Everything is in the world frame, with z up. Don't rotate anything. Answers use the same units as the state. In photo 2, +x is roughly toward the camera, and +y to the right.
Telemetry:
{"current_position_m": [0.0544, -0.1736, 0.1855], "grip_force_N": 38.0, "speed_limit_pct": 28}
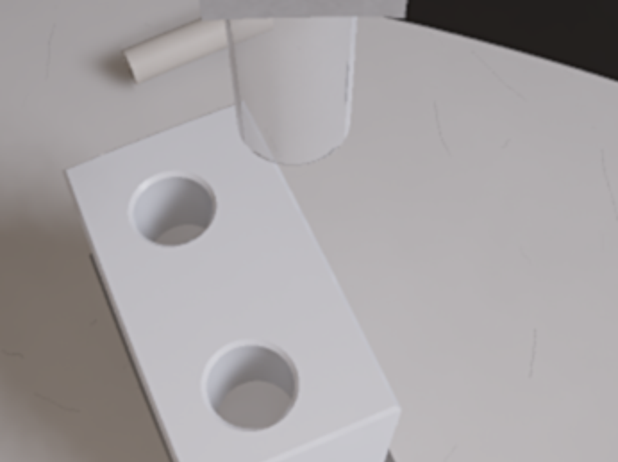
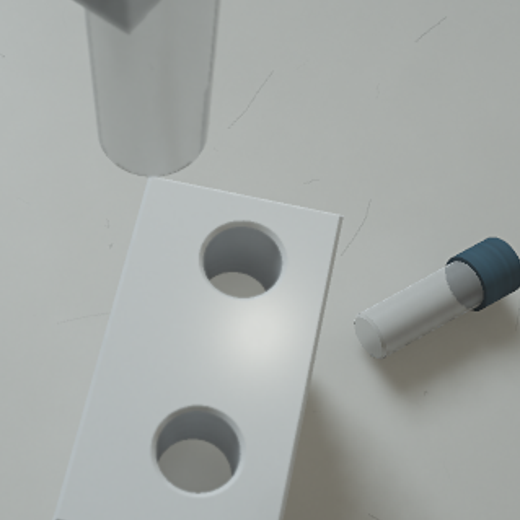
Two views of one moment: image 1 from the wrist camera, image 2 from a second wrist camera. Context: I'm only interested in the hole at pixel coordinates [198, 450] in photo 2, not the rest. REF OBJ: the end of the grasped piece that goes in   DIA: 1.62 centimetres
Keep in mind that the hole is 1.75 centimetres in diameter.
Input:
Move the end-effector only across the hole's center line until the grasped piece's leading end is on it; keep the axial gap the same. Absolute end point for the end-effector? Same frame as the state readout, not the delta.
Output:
[0.0873, -0.1645, 0.1855]

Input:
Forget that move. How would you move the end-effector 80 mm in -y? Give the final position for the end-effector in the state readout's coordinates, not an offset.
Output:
[0.0544, -0.2536, 0.1855]

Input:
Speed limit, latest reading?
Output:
28%
